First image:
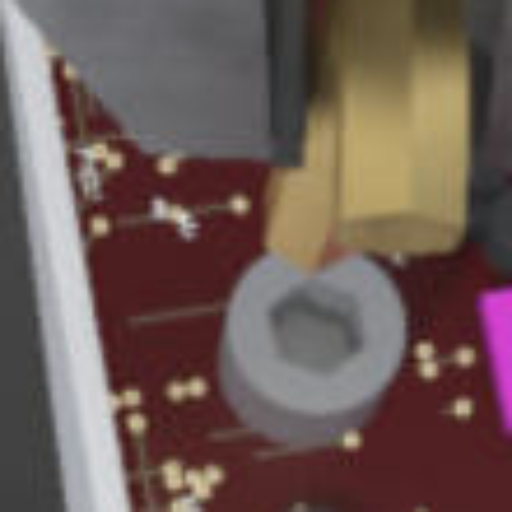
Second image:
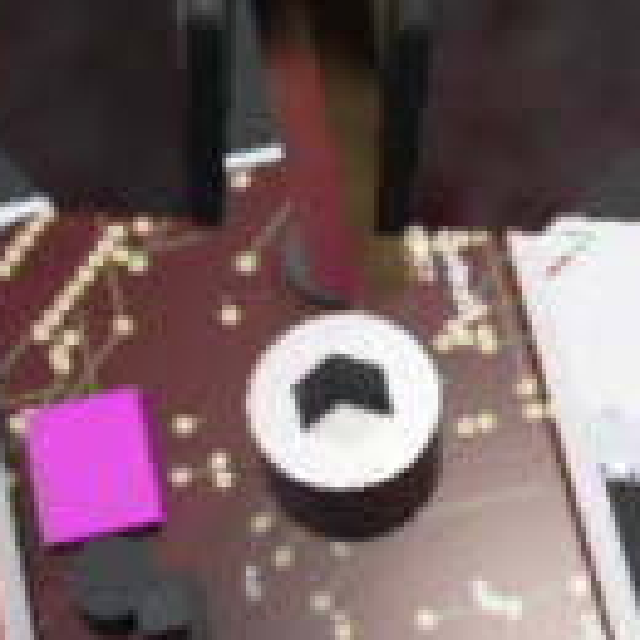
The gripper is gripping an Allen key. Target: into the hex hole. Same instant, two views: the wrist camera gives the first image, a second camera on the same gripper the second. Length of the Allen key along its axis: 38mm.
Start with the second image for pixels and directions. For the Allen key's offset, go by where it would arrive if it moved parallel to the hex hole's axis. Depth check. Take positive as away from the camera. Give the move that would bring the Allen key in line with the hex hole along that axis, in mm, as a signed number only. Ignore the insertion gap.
+0.8

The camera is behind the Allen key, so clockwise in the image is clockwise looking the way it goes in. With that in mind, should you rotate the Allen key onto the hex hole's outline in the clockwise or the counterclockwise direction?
Rotate it in the counterclockwise direction.

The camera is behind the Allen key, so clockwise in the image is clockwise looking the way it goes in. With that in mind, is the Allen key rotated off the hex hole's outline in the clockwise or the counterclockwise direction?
It's rotated off in the clockwise direction.

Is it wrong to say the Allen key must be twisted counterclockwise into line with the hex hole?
No

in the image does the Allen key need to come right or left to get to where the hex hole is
left
